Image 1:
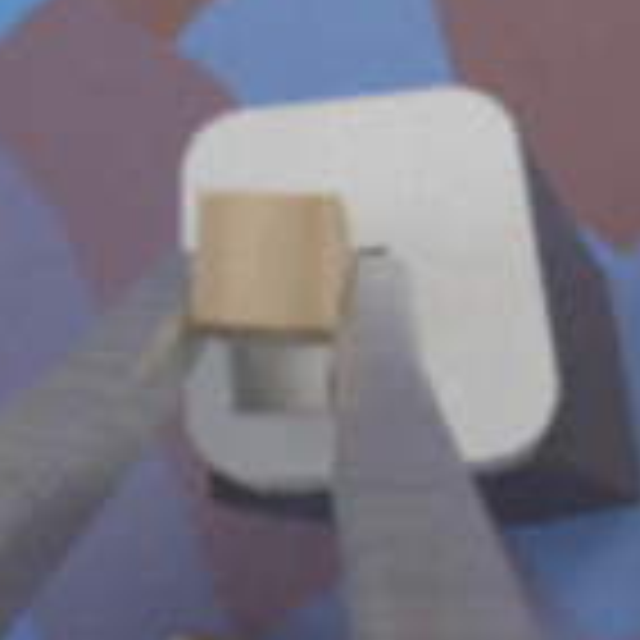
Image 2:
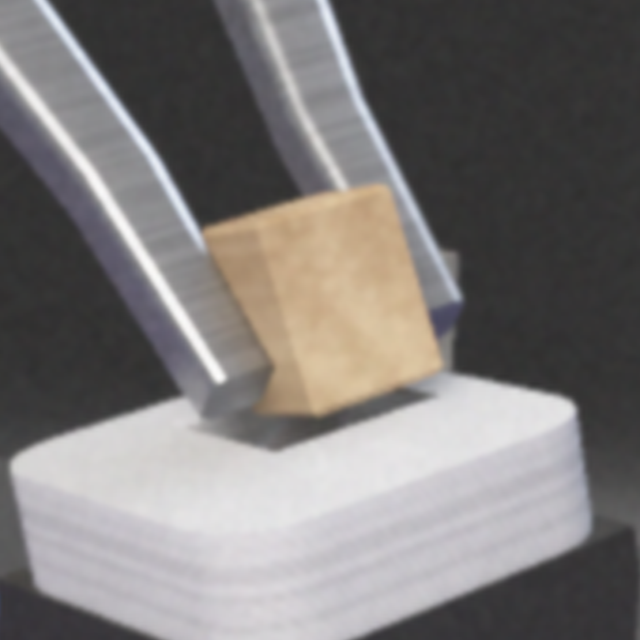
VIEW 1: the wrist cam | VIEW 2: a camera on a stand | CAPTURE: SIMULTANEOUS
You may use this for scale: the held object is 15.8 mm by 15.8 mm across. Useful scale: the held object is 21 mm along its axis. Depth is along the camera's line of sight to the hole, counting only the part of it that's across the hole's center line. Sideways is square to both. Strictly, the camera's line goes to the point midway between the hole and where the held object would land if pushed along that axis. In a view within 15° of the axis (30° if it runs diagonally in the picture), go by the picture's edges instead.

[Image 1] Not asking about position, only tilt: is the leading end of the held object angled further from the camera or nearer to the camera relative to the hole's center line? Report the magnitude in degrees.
10° further
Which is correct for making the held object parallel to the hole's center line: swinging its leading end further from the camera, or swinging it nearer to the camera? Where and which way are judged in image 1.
Nearer
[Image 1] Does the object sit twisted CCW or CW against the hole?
It sits twisted 7° CW.
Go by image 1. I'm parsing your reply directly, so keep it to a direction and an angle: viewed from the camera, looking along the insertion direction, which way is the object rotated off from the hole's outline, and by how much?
clockwise 7°
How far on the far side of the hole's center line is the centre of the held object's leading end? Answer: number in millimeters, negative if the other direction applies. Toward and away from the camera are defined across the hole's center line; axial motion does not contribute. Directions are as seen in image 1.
6.2
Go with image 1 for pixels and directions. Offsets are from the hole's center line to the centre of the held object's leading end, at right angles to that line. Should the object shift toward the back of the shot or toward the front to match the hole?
Toward the front
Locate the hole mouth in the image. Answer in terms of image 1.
(312, 331)
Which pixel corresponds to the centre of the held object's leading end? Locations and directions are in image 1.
(288, 286)
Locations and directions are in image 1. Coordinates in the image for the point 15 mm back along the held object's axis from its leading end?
(272, 268)
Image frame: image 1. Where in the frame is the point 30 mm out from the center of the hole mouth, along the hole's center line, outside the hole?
(266, 252)
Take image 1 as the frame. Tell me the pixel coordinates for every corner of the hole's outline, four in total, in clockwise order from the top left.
(231, 264), (383, 250), (399, 400), (237, 413)
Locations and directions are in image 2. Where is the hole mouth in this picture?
(304, 409)
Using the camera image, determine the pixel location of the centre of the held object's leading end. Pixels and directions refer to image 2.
(349, 395)
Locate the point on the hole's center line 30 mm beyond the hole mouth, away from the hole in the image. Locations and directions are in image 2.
(257, 142)
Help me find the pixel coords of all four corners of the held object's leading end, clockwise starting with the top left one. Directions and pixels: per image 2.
(264, 416), (378, 375), (435, 374), (318, 416)
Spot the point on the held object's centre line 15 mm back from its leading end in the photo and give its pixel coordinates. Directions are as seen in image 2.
(308, 263)
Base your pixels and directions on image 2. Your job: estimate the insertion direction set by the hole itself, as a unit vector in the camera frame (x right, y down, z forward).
[0.11, 0.95, 0.29]
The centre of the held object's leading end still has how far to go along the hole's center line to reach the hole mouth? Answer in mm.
1.8 mm
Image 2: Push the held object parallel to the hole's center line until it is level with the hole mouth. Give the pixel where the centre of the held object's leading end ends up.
(352, 411)
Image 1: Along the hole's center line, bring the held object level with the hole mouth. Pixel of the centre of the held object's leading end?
(291, 290)
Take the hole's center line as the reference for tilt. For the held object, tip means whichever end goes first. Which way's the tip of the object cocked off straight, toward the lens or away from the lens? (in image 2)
Toward
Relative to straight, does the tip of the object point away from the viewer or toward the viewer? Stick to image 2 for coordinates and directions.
toward
